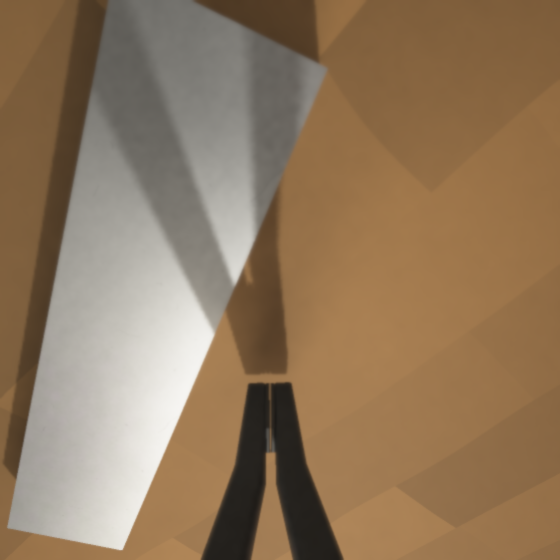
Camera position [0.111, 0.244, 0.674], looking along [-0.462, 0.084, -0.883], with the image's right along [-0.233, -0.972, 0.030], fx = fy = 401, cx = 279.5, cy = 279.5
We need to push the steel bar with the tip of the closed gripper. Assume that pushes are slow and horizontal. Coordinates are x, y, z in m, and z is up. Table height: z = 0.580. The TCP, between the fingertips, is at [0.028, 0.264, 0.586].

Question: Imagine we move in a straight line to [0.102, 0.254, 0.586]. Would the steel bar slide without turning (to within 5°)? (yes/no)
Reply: no

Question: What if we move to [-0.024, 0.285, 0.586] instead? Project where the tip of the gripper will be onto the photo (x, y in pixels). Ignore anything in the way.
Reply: [247, 511]
